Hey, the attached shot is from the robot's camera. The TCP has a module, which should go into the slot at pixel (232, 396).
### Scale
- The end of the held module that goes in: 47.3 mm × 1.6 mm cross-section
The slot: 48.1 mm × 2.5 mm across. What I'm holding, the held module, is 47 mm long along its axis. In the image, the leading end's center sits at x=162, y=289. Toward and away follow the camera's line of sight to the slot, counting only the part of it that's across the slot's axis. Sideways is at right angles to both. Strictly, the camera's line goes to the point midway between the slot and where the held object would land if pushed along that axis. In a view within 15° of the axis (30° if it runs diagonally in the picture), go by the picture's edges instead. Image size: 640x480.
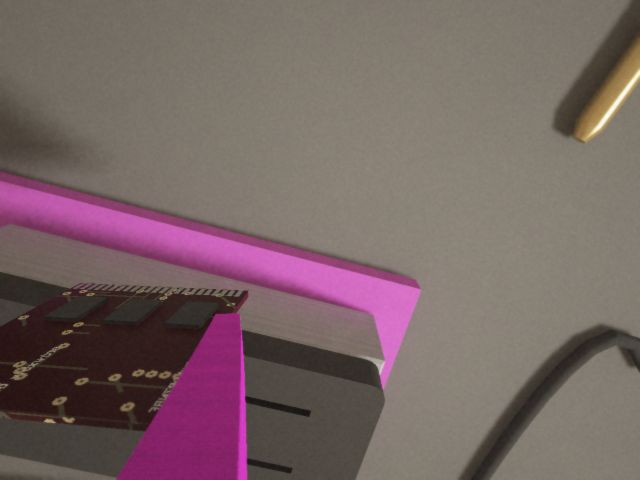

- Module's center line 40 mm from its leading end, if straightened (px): x=71, y=388
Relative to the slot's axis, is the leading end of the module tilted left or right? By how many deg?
Right, 7 deg
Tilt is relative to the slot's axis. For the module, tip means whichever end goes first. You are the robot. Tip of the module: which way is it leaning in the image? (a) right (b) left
a
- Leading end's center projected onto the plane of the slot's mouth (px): x=167, y=284
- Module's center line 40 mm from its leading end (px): x=41, y=384
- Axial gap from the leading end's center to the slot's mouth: 3.2 mm
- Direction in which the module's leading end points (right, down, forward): [0.12, -0.28, 0.95]
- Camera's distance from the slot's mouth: 13.1 cm
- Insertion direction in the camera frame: [0.00, -0.29, 0.96]
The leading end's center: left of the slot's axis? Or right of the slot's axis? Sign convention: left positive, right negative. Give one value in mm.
31.3
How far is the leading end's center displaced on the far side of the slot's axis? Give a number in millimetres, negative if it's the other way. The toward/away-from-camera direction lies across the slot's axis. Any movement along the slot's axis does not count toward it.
-24.3
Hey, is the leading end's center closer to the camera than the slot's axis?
Yes
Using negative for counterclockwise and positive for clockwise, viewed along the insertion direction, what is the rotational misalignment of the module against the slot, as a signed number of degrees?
-16°
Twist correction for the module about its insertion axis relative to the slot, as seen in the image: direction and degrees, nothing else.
clockwise 16°
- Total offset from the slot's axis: 39.6 mm
